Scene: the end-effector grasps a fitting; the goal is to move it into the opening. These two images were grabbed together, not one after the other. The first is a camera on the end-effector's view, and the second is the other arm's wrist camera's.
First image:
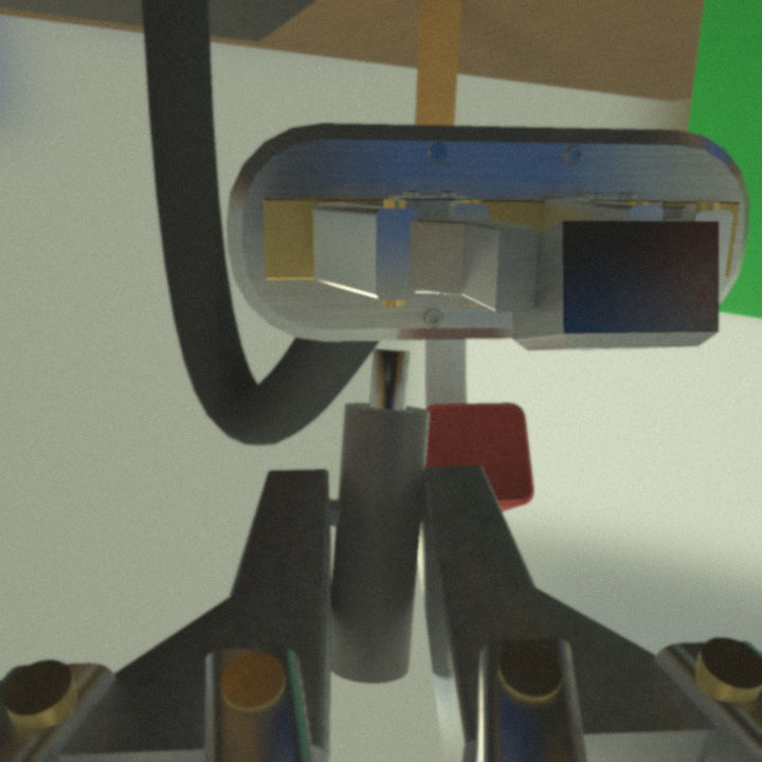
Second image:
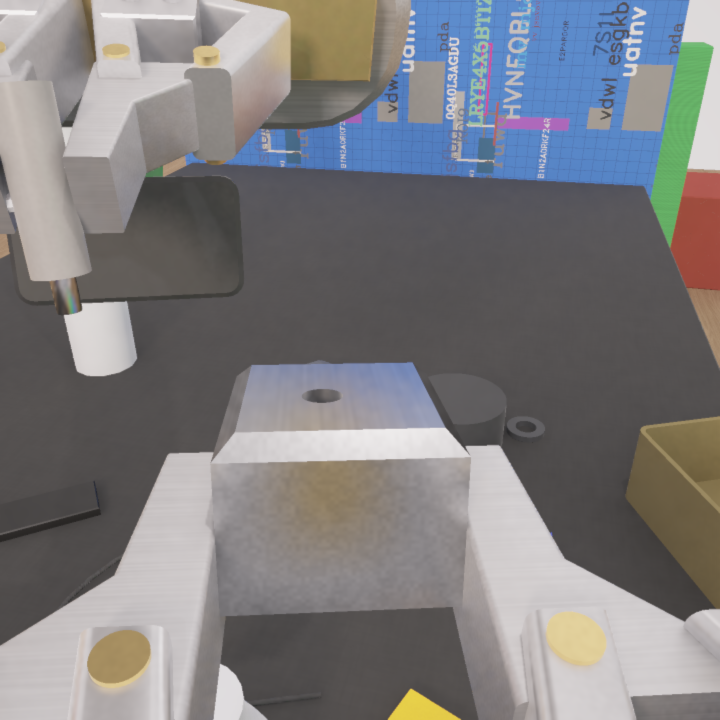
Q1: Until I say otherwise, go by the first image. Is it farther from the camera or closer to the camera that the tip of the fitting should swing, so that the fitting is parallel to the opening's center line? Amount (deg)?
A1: Farther, 1°
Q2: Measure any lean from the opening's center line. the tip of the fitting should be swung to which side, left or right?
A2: left
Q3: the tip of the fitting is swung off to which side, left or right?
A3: right
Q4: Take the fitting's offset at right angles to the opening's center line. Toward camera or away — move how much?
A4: 51.3 mm away from the camera.
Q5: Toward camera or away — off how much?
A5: 51.3 mm toward the camera.
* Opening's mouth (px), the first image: [595, 349]
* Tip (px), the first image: [391, 349]
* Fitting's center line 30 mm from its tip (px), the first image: [370, 622]
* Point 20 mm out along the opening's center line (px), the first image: [595, 466]
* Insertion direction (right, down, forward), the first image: [-0.02, -1.00, -0.03]
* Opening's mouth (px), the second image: [322, 395]
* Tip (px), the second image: [70, 312]
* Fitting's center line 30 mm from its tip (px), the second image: [25, 117]
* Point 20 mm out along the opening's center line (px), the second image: [320, 209]
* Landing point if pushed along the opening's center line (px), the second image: [70, 314]
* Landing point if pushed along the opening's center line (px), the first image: [391, 346]
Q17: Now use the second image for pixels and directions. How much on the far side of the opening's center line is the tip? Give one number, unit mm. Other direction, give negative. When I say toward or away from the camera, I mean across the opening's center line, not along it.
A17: 48.6
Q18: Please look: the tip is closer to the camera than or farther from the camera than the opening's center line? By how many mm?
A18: Farther, 48.6 mm
